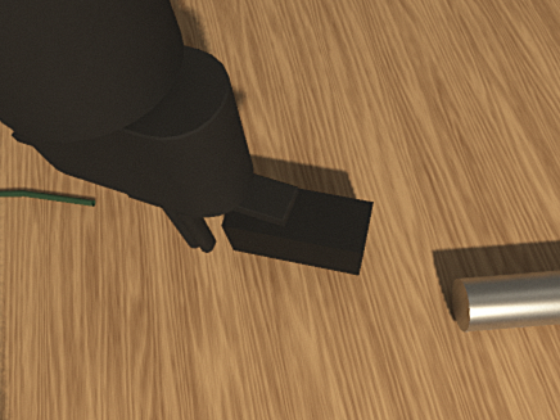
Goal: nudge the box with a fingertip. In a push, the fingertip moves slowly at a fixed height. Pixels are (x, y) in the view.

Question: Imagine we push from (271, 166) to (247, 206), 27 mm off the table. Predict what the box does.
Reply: It slides, and turns counterclockwise by about 20° (seen from above).

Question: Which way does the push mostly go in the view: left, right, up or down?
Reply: down
